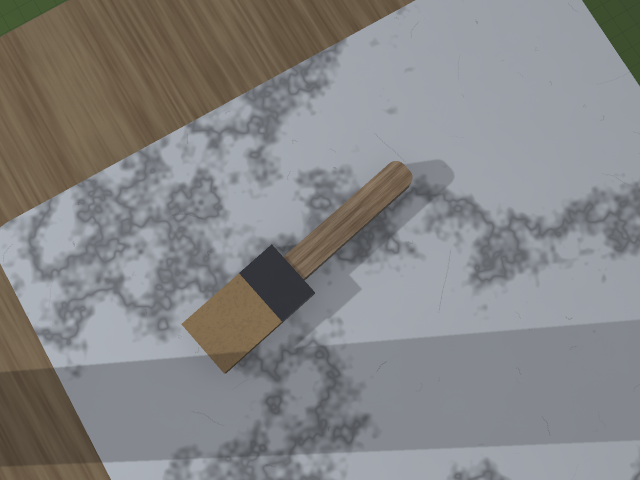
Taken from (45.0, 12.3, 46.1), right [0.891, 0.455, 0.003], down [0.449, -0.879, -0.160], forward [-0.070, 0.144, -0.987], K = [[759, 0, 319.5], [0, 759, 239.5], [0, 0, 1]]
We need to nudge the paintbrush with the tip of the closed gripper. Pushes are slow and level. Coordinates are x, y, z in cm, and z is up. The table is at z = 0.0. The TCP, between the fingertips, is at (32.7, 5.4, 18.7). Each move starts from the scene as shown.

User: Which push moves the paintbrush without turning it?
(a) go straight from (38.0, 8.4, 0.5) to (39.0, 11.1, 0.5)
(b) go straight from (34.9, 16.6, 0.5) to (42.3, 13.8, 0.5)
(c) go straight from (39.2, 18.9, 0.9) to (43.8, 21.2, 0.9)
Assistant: (a)

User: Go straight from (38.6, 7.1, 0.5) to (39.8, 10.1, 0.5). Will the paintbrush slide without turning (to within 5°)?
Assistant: Yes.

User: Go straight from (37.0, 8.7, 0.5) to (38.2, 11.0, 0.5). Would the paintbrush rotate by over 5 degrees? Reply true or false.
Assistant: false

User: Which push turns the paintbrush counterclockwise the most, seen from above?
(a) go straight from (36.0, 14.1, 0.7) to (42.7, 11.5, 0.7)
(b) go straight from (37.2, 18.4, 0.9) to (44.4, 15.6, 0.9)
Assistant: (a)
